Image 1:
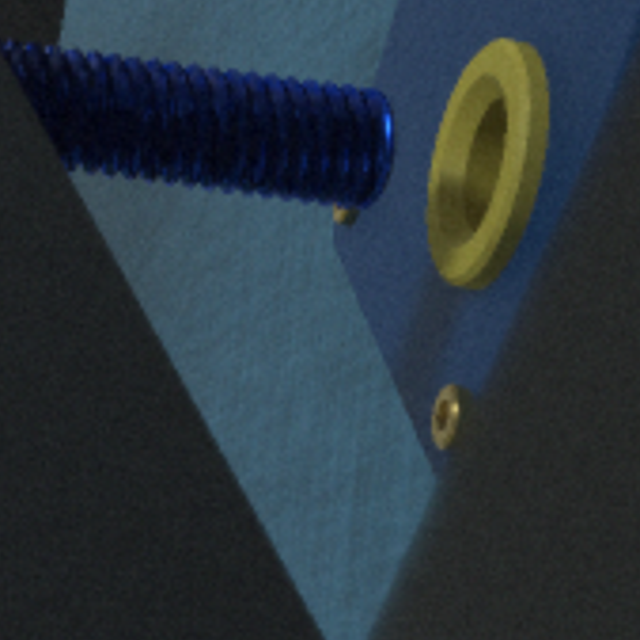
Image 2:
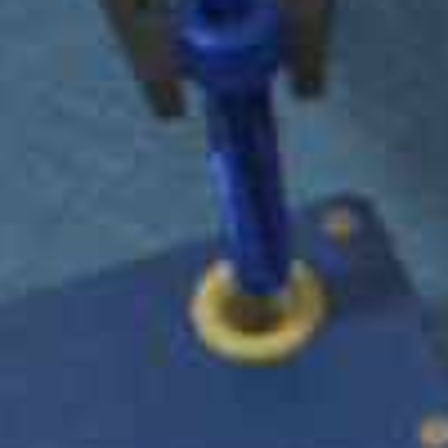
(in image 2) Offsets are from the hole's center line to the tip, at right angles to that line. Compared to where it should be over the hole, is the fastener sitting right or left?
right

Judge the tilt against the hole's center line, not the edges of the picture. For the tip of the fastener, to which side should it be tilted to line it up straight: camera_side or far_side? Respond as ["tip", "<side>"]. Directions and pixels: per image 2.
["tip", "far_side"]
